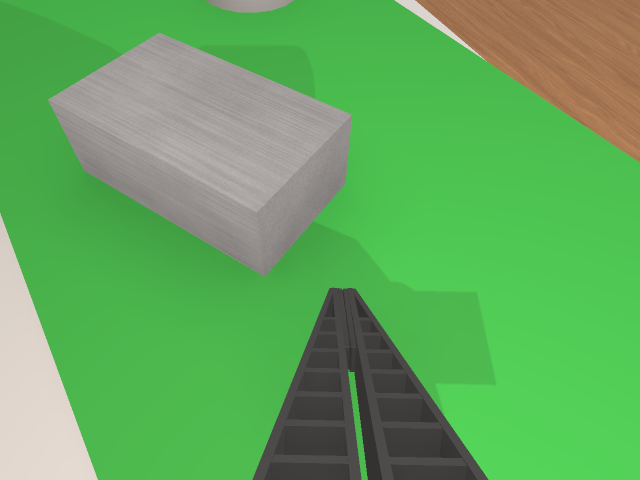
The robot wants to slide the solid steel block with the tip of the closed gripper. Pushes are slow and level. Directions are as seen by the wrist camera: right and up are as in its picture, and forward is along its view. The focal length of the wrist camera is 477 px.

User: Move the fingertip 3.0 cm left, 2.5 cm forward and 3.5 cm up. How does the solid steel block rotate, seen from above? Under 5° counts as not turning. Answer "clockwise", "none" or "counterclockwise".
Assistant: none
